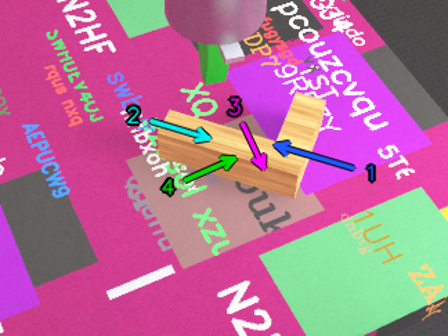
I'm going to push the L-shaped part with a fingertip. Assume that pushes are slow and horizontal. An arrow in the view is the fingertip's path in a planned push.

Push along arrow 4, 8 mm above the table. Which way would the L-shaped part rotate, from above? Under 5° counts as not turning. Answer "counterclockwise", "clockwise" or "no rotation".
clockwise
